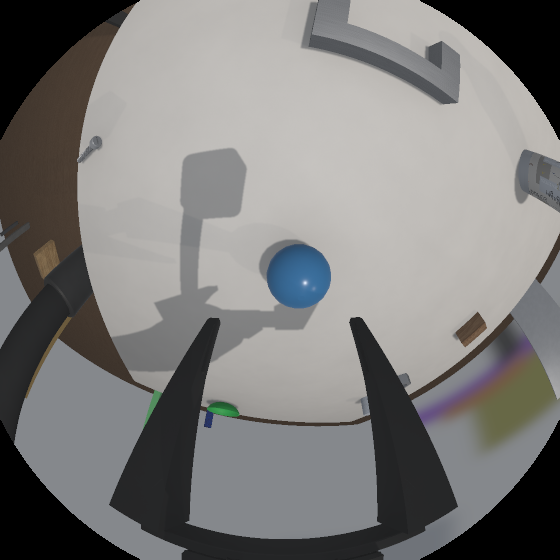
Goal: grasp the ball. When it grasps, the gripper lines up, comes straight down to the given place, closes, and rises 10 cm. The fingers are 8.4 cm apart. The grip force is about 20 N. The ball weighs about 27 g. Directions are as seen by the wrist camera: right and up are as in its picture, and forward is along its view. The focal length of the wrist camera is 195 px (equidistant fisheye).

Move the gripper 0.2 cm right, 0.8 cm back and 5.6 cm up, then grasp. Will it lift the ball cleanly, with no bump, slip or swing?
No.

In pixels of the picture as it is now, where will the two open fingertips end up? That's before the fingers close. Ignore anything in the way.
[219, 231] and [356, 230]

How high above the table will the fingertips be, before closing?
2.3 cm

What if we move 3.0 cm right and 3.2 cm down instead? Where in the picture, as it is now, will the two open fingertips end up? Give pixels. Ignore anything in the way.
[266, 367] and [384, 360]

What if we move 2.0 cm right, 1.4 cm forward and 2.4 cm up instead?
[252, 282] and [368, 282]
